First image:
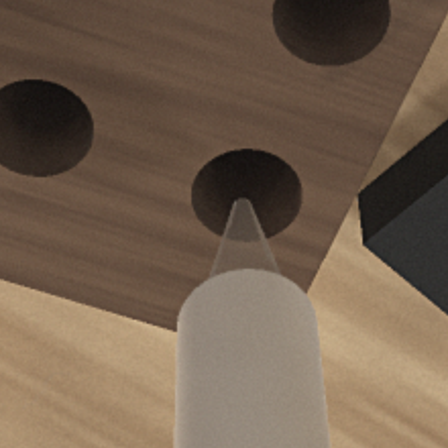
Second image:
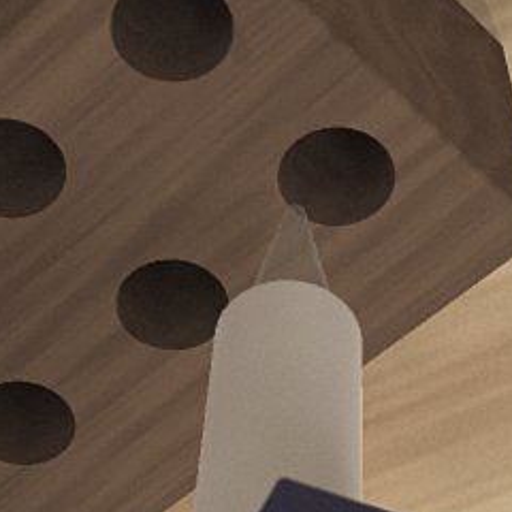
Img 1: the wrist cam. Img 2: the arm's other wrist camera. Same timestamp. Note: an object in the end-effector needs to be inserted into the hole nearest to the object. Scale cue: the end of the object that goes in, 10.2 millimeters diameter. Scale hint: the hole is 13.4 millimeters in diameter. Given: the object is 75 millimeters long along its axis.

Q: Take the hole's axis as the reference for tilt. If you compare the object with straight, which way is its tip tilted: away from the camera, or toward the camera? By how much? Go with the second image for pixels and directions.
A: Away from the camera, 2 degrees

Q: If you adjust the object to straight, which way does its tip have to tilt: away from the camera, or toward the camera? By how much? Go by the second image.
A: Toward the camera, 2 degrees

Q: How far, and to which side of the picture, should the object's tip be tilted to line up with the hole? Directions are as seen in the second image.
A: 2° to the left

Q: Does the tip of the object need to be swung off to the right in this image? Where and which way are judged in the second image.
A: No.

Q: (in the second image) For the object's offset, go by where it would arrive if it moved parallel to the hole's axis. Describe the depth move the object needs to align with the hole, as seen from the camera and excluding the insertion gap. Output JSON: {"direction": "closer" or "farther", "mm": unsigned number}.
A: {"direction": "farther", "mm": 1.8}

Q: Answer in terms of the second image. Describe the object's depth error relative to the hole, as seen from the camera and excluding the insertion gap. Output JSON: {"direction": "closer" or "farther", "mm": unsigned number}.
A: {"direction": "closer", "mm": 1.8}

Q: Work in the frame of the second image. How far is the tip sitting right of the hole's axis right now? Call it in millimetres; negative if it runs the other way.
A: -4.6

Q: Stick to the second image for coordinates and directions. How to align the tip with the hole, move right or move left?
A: right
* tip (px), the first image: (242, 206)
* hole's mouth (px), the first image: (246, 196)
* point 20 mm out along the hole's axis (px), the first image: (247, 300)
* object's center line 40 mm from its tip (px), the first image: (252, 441)
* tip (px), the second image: (295, 212)
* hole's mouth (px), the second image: (336, 177)
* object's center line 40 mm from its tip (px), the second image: (281, 462)
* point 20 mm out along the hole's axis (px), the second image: (341, 285)
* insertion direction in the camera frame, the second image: [-0.01, -0.46, 0.89]
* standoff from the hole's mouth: 9.2 mm
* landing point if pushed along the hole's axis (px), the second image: (295, 165)
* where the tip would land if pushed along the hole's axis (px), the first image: (242, 161)

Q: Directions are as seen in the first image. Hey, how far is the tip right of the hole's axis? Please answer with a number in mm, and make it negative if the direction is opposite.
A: -0.5
